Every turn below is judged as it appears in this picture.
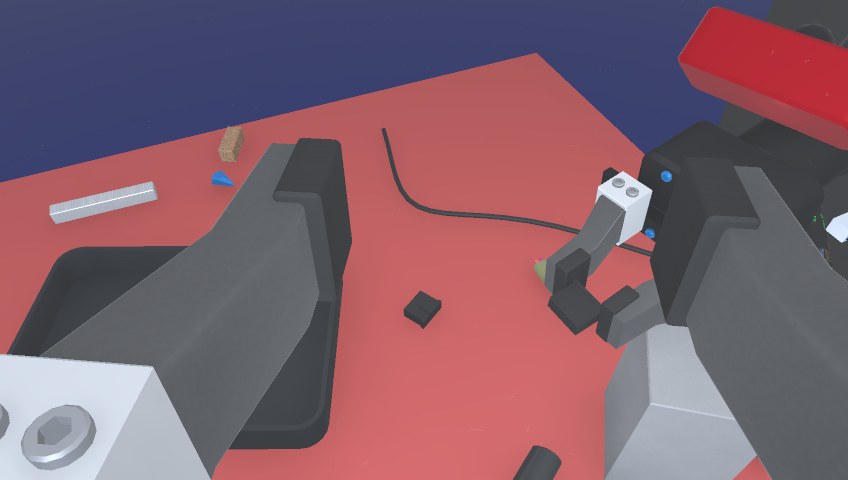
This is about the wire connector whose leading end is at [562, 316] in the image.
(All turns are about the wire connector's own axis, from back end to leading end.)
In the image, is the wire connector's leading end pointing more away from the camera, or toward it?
toward
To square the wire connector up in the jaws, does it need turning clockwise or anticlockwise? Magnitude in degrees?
anticlockwise, 6°
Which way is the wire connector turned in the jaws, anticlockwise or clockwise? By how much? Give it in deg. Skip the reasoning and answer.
clockwise, 6°
